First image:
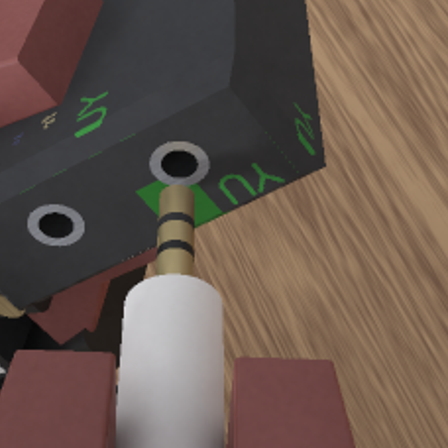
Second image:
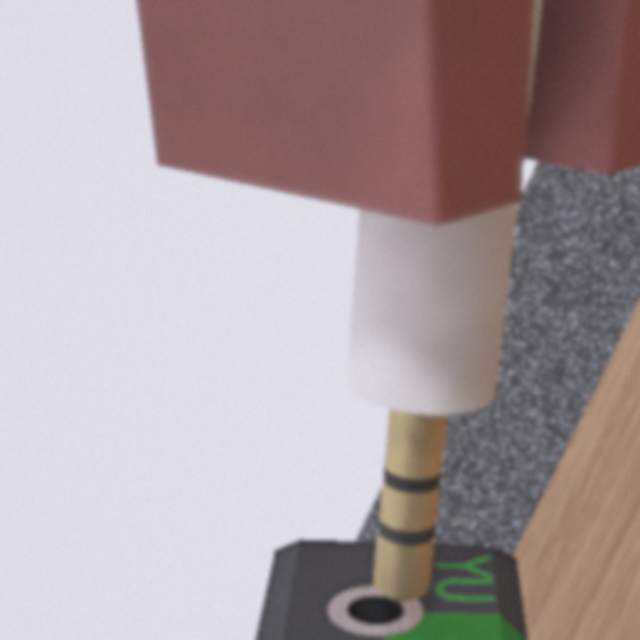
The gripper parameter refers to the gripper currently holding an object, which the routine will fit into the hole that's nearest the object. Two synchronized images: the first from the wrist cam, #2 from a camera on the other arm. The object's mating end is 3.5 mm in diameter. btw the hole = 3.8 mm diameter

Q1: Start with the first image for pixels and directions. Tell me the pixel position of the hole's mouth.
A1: (179, 163)
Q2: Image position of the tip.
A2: (177, 193)
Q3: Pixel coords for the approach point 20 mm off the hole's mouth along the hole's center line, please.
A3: (171, 320)
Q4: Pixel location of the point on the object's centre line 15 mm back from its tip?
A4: (173, 315)
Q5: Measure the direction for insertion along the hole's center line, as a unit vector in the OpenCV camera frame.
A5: [-0.01, -0.55, 0.84]
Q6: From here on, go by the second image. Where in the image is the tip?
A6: (400, 591)
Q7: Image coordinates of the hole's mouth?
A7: (375, 610)
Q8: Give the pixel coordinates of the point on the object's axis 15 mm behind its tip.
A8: (422, 368)
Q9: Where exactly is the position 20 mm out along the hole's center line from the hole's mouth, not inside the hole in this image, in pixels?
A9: (385, 312)
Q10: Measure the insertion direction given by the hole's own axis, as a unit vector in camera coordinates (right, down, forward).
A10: [-0.04, 0.94, 0.34]
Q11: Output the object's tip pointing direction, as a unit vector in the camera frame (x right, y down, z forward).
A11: [-0.09, 0.93, 0.35]
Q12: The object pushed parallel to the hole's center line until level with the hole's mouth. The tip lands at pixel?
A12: (399, 621)
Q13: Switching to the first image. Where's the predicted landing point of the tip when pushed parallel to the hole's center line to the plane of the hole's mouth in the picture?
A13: (178, 178)
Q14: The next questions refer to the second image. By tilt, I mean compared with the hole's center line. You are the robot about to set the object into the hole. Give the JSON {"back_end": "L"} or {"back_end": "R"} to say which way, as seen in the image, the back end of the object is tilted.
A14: {"back_end": "R"}
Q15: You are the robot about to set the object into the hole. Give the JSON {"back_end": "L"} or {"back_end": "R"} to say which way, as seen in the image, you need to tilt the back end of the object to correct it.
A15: {"back_end": "L"}
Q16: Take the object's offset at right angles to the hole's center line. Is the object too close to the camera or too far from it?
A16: Too close
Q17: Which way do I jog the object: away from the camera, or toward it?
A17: away
